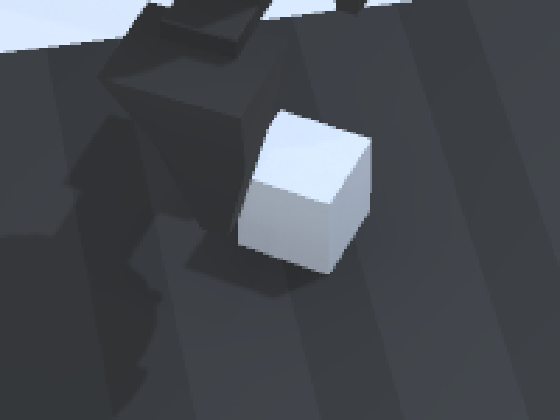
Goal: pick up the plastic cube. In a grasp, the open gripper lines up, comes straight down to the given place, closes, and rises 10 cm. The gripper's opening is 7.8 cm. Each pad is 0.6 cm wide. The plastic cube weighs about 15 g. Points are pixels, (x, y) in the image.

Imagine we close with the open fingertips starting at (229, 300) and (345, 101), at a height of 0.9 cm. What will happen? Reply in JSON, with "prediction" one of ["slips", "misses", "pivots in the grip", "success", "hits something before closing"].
{"prediction": "success"}
